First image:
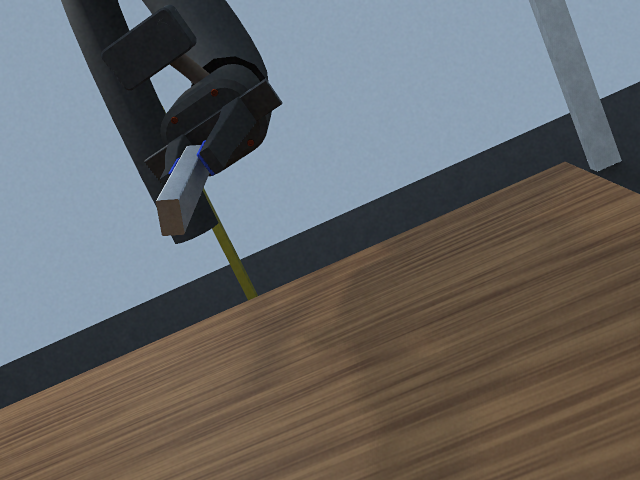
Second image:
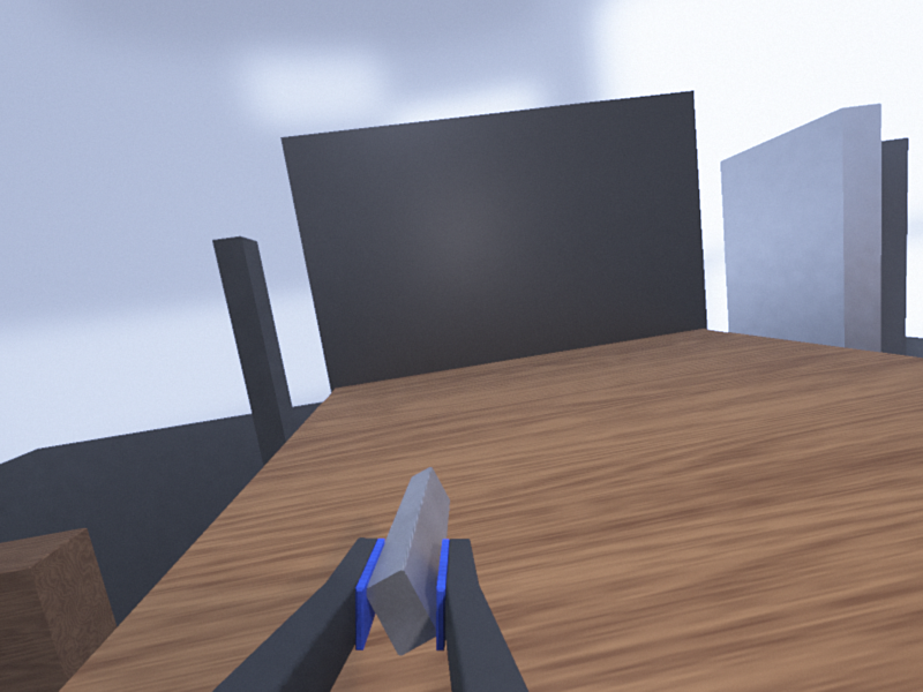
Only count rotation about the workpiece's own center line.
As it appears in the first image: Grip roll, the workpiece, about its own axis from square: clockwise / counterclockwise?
clockwise

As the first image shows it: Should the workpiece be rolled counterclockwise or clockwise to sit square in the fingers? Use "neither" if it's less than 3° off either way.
counterclockwise

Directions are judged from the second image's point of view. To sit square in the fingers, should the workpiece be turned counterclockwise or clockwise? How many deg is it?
clockwise, 29.0°

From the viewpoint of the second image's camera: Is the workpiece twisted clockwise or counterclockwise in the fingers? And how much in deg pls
counterclockwise, 29.0°

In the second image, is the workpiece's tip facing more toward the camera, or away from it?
away
